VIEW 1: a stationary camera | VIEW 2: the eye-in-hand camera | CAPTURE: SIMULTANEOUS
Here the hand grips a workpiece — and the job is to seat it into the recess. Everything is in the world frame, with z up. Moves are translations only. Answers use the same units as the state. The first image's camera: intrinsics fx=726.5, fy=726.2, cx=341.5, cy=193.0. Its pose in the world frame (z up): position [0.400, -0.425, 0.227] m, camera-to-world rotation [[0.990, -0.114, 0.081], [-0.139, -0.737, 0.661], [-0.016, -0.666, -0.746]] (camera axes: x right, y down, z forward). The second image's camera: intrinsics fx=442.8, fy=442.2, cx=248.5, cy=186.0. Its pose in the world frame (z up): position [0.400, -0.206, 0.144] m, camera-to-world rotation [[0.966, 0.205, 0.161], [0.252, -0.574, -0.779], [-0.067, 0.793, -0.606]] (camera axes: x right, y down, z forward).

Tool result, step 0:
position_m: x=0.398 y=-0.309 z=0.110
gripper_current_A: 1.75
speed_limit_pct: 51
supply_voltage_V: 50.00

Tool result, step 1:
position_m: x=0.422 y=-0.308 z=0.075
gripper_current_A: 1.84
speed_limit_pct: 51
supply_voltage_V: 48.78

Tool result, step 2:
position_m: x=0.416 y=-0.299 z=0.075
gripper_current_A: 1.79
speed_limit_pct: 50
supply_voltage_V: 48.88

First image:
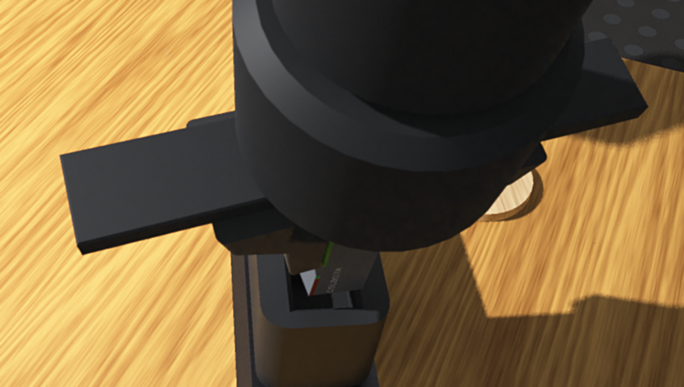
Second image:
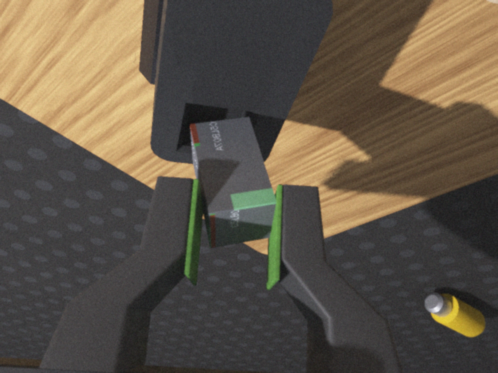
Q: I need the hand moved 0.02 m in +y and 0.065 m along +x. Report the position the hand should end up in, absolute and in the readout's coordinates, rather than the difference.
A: x=0.481 y=-0.279 z=0.075
